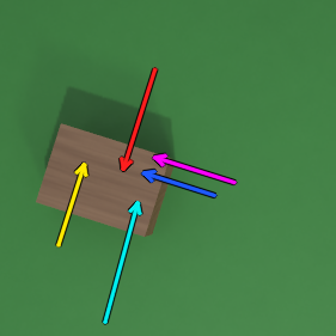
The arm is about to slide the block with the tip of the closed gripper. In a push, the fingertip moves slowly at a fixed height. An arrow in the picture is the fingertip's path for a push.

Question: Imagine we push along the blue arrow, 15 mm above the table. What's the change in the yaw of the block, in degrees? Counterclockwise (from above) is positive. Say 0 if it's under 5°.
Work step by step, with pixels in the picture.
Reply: The push goes from (214, 195) to (144, 173).
In the picture, it goes mostly left.
The center of mass is at (108, 180).
The push's line passes above the center of mass.
Pushing left, above the center of mass, turns it counterclockwise.
Answer: 15
